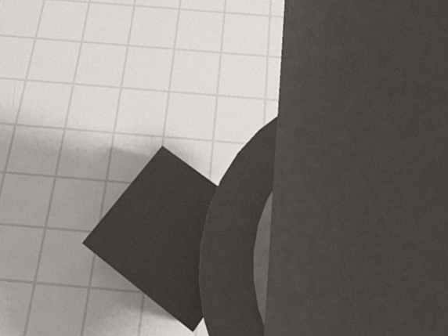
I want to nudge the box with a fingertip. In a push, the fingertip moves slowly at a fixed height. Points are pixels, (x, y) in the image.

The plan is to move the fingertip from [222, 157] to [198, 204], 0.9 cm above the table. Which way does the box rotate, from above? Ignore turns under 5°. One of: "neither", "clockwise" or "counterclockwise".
neither
